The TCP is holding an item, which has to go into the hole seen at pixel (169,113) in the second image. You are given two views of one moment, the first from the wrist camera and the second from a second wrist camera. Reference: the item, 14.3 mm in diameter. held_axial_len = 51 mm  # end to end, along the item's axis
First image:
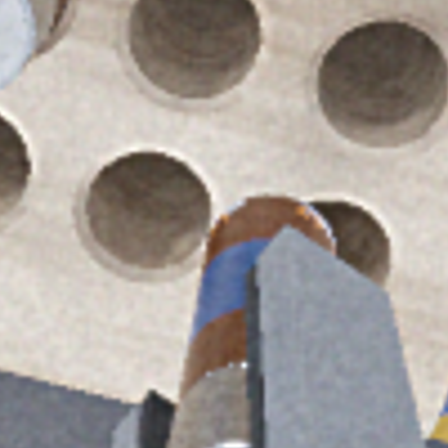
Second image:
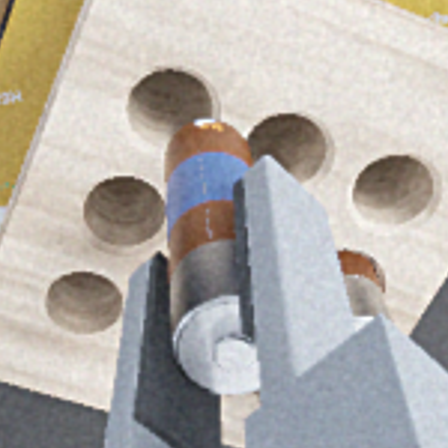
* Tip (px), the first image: (270, 251)
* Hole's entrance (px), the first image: (328, 262)
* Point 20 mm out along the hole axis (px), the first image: (332, 341)
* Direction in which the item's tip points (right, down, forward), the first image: [0.07, -0.40, 0.91]
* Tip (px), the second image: (207, 158)
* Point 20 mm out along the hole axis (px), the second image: (171, 168)
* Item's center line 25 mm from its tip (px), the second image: (218, 236)
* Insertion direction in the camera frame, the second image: [-0.05, -0.45, 0.89]
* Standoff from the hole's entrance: 7.0 mm
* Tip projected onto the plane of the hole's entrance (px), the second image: (205, 139)
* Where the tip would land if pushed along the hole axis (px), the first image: (271, 227)
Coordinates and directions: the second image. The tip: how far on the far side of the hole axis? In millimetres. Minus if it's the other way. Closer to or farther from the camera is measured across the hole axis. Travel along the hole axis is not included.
+5.4
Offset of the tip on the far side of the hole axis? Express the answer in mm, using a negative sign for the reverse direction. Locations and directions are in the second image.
+5.4
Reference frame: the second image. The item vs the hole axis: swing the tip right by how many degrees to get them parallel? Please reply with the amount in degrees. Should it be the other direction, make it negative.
+1
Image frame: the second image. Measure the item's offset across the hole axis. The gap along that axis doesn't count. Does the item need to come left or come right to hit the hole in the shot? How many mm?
Left, 5.8 mm
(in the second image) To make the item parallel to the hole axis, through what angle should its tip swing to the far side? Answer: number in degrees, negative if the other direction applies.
-1
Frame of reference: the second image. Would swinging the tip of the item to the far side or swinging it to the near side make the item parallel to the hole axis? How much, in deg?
Near side, 1 deg
